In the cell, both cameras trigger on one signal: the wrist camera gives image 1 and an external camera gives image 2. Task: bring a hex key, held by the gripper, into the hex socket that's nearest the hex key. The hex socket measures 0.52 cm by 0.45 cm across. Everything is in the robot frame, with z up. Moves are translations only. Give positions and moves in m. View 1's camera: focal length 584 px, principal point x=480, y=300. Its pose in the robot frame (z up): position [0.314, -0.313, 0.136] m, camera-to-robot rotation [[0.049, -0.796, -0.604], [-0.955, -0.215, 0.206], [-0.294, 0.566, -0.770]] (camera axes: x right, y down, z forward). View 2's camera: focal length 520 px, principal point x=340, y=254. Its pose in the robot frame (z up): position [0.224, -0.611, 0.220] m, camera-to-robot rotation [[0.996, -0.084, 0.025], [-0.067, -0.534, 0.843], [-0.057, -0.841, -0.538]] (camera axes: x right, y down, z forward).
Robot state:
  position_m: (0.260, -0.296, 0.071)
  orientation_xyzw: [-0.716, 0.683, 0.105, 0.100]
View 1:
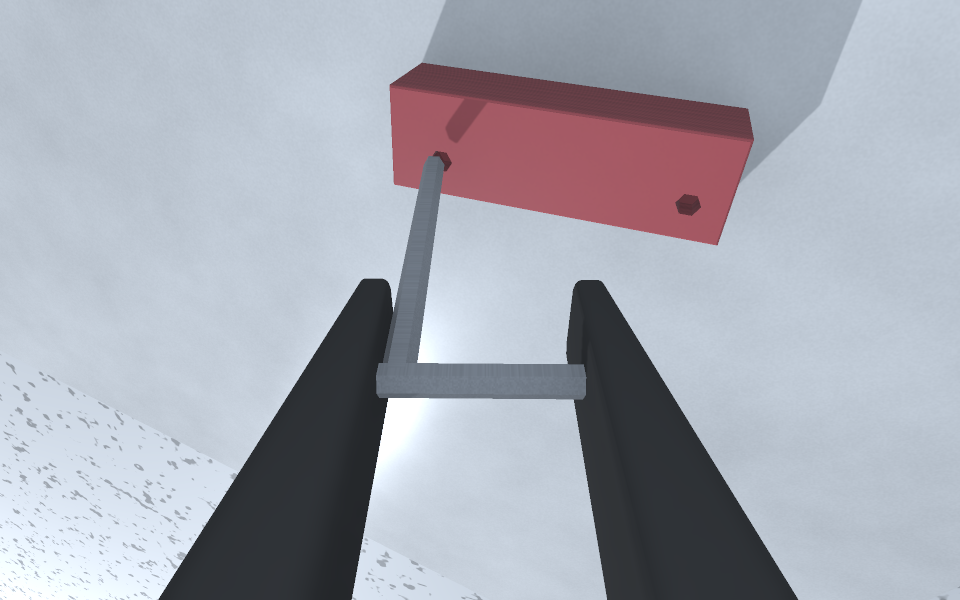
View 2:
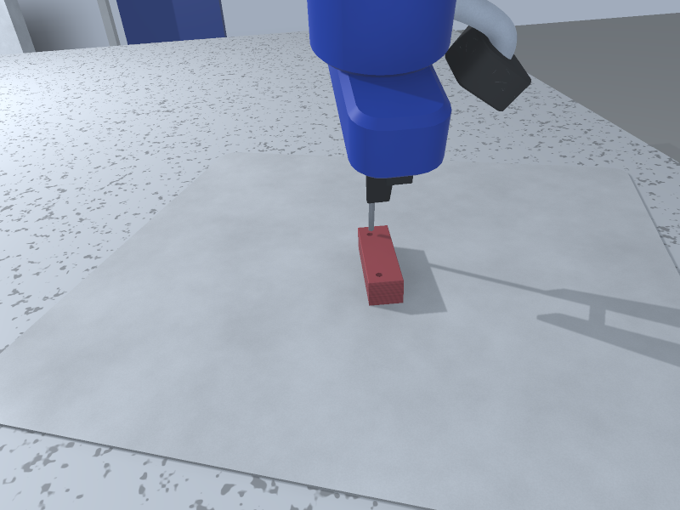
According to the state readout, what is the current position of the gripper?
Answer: (0.260, -0.296, 0.071)

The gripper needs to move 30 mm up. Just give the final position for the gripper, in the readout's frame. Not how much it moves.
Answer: (0.260, -0.296, 0.101)

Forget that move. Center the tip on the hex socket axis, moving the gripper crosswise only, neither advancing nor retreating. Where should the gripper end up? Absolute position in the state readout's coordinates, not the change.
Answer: (0.259, -0.296, 0.071)
